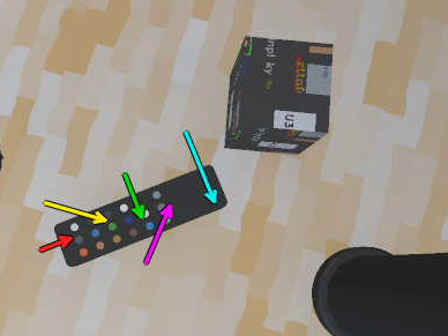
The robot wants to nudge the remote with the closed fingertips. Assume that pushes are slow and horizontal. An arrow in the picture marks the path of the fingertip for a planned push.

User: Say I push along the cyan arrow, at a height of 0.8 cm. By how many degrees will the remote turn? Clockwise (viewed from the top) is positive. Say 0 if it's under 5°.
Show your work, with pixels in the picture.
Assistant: The push goes from (185, 132) to (214, 201).
In the picture, it goes mostly down.
The center of mass is at (141, 216).
The push's line passes right of the center of mass.
Pushing down, right of the center of mass, turns it clockwise.
Answer: 21
